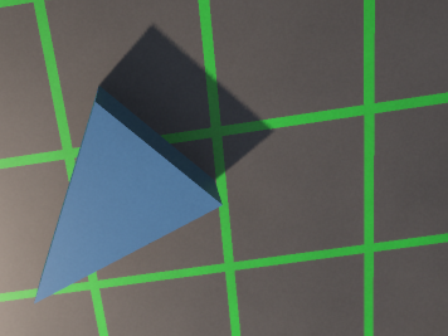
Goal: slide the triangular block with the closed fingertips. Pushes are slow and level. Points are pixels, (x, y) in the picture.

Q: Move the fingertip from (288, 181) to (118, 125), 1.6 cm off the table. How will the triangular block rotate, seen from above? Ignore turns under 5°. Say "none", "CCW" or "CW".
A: CCW
